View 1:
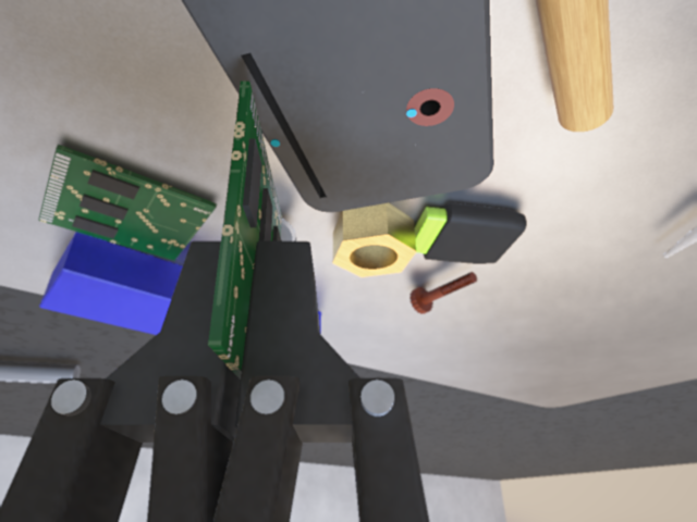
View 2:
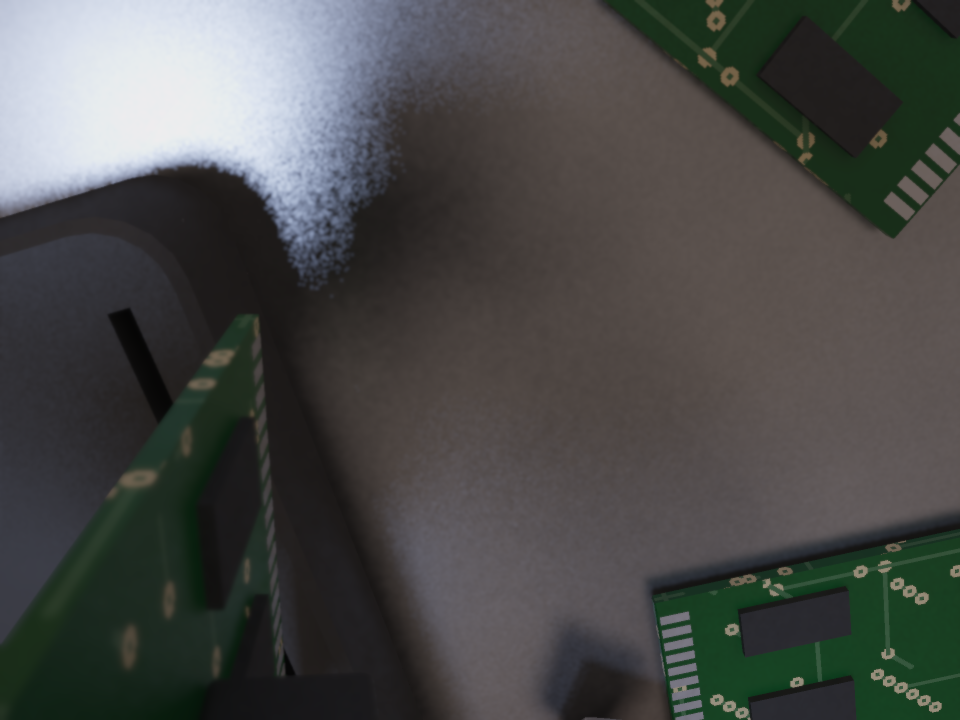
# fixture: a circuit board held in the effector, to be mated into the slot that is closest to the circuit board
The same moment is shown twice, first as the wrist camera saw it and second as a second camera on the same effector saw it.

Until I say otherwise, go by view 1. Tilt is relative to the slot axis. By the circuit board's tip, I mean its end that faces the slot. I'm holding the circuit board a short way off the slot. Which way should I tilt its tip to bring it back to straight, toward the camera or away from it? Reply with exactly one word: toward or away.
away
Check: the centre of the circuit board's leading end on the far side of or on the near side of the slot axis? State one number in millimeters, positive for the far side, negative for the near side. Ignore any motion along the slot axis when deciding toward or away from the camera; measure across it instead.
2
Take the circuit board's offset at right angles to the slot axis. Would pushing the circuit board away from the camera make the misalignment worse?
Yes
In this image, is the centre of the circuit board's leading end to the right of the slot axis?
No
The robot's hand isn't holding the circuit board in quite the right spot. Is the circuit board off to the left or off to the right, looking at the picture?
It's off to the left.
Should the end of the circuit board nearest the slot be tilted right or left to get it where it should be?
right
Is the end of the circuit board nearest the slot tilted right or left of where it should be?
left
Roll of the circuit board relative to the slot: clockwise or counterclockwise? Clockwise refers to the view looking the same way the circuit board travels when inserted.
Clockwise
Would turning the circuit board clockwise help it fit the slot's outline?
No.
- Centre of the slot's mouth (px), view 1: (291, 138)
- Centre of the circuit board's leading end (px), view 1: (265, 160)
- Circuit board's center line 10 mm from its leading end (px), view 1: (262, 199)
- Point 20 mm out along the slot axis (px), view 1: (285, 212)
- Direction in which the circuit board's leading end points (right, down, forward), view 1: [-0.02, -0.89, 0.45]
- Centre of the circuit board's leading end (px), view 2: (267, 558)
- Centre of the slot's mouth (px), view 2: (217, 527)
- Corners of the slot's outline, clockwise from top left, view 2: (107, 314), (130, 307), (309, 704), (290, 709)
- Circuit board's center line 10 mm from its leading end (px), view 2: (246, 626)
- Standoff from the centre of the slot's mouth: 6 mm
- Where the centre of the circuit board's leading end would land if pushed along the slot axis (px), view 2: (276, 521)
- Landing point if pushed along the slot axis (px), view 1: (267, 140)
